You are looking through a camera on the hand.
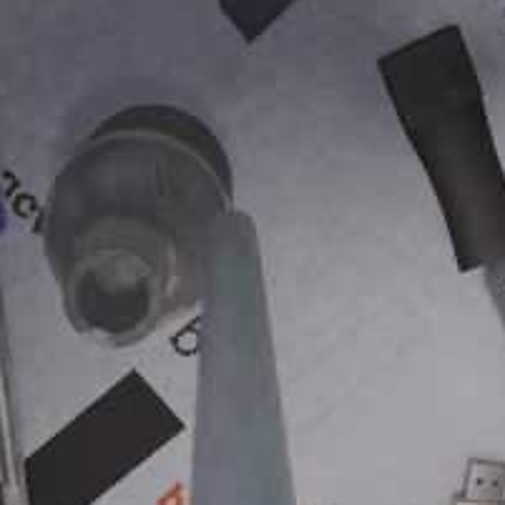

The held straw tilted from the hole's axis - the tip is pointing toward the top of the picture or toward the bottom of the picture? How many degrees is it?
1° up
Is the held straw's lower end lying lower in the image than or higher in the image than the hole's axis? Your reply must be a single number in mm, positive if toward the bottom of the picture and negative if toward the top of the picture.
-13.3
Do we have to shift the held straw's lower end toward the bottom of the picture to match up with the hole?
yes
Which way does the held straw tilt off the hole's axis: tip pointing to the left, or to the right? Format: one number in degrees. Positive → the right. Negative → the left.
0
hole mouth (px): [113, 297]
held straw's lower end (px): [231, 235]
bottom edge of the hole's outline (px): [114, 333]
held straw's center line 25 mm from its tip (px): [232, 266]
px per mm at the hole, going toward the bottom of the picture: 5.5
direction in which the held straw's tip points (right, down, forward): [-0.01, -0.41, 0.91]
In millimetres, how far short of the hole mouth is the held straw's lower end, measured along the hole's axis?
Hard to tell when looking along the axis: probably 0 to 24 mm. A look from the side would settle it.
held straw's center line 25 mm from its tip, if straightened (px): [231, 264]
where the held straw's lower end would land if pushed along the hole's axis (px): [231, 222]
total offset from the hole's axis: 25.1 mm
